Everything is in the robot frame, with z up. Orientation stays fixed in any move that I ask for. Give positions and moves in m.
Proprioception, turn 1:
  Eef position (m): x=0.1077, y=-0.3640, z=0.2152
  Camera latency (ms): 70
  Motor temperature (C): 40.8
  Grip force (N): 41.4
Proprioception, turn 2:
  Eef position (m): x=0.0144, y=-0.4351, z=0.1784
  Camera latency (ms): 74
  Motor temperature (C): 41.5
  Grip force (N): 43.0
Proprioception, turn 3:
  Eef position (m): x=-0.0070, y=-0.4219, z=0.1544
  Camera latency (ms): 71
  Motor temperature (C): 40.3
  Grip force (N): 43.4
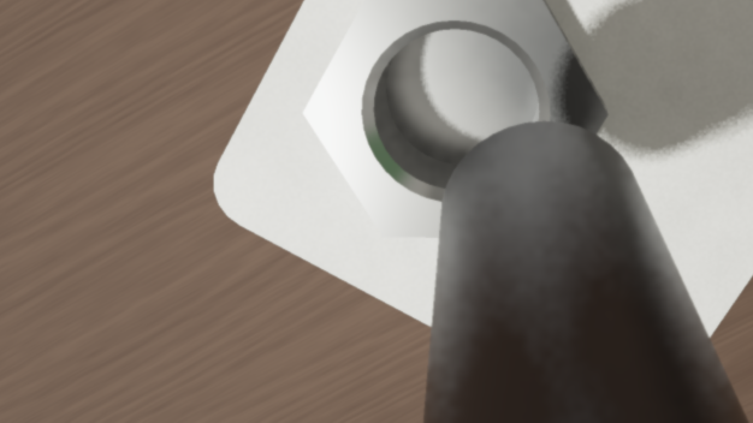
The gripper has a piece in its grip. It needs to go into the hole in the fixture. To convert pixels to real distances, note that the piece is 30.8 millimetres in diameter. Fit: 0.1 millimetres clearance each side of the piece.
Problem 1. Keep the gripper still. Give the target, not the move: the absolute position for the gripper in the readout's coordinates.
x=-0.0070, y=-0.4219, z=0.1544
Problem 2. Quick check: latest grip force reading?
43.4 N
